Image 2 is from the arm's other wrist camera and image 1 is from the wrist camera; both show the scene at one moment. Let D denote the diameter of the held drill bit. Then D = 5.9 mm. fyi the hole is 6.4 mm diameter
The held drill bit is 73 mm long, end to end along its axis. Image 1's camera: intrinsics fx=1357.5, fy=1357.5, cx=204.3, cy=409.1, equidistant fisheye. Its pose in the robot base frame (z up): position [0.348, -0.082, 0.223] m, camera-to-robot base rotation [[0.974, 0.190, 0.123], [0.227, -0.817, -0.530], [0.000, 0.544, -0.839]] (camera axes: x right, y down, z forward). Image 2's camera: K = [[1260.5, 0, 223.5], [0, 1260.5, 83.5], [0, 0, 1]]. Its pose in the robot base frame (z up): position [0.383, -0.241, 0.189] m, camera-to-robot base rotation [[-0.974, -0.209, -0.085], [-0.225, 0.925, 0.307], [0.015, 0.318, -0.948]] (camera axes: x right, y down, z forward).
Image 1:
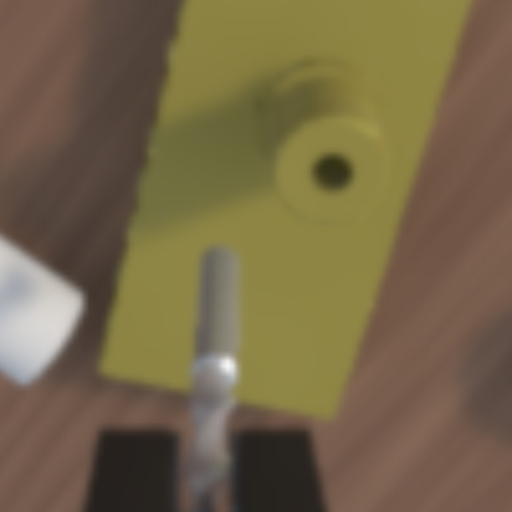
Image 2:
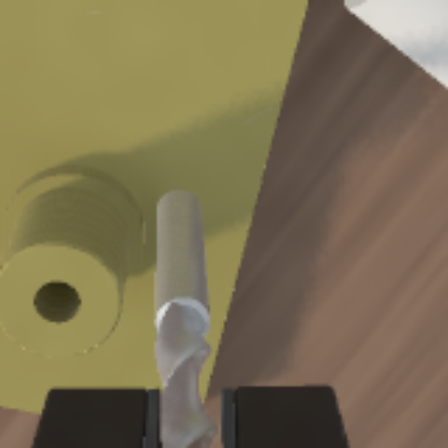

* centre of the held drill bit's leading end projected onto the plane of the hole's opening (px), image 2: (179, 204)
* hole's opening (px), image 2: (57, 302)
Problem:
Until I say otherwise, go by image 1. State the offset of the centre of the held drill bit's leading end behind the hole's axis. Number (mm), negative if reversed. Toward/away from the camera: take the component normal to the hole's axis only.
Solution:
+12
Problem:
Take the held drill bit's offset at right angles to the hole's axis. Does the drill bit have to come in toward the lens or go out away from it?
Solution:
in
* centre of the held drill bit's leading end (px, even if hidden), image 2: (179, 208)
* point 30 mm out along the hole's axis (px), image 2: (28, 428)
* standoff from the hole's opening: 1 mm
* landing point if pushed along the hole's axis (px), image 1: (219, 257)
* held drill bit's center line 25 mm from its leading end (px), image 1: (215, 347)
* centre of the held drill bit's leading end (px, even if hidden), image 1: (219, 261)
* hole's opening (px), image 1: (331, 173)
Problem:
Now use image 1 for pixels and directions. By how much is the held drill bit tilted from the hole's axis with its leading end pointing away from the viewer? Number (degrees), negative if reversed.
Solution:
-1.5
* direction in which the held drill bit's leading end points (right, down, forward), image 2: [-0.05, -0.29, 0.96]
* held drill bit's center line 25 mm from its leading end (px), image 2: (182, 293)
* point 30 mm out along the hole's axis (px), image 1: (350, 262)
